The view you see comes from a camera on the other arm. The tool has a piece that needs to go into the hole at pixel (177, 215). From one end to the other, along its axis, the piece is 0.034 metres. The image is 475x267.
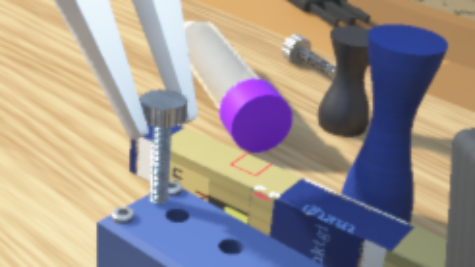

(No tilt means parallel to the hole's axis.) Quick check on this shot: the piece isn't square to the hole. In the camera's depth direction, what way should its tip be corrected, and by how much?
Away from the camera, 3°

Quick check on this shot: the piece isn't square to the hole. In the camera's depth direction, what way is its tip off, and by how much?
Toward the camera, 3°

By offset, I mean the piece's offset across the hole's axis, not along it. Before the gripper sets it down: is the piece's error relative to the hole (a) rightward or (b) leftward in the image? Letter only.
b

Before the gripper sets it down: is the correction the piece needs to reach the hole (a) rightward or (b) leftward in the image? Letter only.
a

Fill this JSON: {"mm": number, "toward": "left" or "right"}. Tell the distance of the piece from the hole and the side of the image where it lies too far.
{"mm": 6.0, "toward": "left"}

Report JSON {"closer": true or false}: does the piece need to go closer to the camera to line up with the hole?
{"closer": true}

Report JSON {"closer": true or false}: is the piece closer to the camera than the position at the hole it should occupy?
{"closer": false}

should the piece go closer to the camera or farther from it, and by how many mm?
closer to the camera, 6.3 mm
